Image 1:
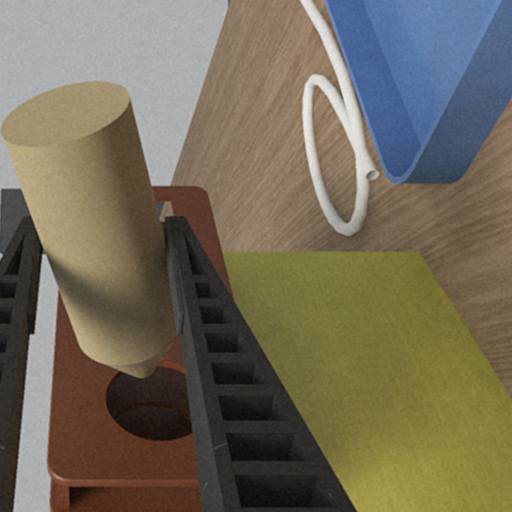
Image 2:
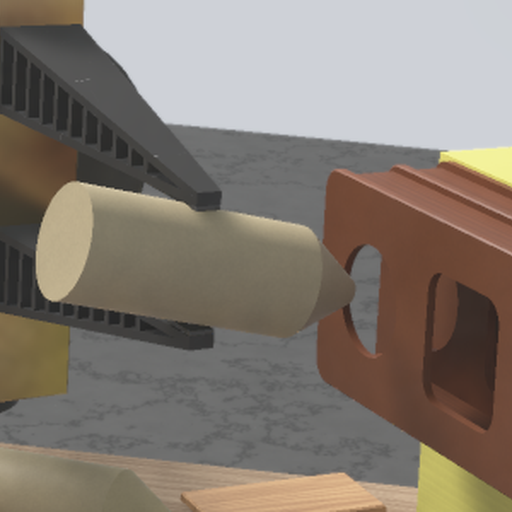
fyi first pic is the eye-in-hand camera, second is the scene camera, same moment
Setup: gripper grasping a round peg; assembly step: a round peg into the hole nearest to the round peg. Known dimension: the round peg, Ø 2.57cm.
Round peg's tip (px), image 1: [143, 369]
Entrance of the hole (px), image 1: [157, 398]
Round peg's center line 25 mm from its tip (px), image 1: [120, 294]
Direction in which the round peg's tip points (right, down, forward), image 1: [0.25, 0.78, 0.57]
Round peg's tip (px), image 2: [348, 291]
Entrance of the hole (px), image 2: [368, 301]
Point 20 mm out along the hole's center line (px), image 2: [291, 309]
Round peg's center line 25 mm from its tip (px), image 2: [254, 274]
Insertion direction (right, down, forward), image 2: [0.82, -0.03, 0.57]
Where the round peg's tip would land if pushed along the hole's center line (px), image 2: [376, 288]
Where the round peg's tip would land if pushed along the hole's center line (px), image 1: [142, 388]
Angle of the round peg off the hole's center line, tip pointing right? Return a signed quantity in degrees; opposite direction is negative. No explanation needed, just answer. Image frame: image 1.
14
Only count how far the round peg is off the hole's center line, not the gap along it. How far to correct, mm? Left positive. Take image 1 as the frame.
-4.1 mm
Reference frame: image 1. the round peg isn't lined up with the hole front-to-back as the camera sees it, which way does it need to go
forward, toward the camera
